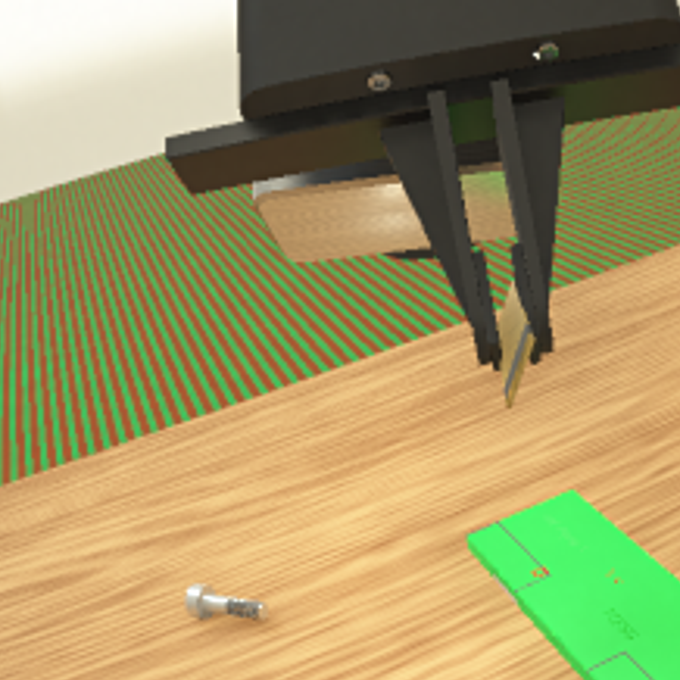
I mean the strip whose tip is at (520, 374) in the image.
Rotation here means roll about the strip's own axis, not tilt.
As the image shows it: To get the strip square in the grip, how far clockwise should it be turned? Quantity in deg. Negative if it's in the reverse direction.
-28
